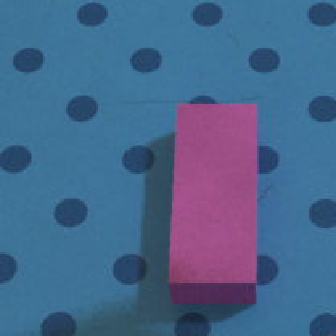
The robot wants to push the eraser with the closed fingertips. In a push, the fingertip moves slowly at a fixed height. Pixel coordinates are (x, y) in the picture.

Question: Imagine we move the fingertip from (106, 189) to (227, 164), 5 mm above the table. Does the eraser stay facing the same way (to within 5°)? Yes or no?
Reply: No
